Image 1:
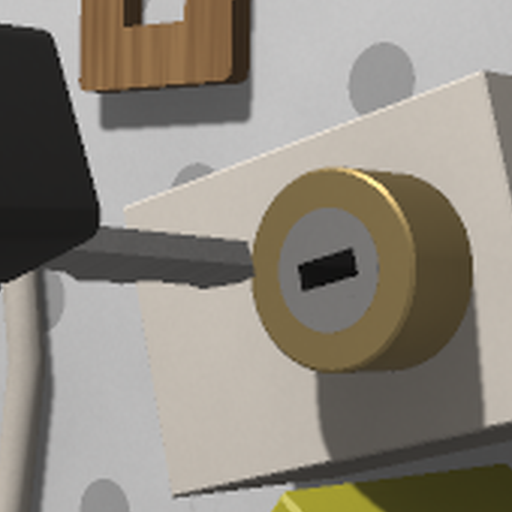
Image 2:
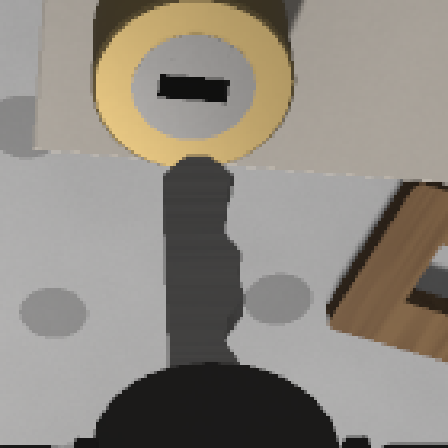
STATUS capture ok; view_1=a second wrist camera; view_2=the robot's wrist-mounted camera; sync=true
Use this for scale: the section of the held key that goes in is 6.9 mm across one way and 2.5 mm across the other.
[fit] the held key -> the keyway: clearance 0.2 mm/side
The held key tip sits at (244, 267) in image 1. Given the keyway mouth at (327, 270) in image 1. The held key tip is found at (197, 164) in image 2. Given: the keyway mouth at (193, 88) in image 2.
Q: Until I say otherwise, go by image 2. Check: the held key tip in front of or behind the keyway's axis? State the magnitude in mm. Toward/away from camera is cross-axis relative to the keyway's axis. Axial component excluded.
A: 0.0 mm
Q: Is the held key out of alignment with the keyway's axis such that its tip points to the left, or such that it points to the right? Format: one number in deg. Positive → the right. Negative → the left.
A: 0
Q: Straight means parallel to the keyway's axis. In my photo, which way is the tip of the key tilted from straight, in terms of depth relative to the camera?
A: Toward the camera
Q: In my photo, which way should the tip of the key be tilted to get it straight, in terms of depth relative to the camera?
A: Away from the camera
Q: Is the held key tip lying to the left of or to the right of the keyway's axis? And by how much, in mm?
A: left, 0.1 mm
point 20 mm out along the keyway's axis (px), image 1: (199, 266)
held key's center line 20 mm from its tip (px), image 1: (97, 254)
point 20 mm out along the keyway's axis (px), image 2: (200, 206)
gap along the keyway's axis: 13.4 mm
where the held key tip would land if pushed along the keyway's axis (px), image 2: (193, 88)
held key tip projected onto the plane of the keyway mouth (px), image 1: (328, 269)
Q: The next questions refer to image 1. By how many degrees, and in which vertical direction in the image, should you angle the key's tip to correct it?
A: 2° up
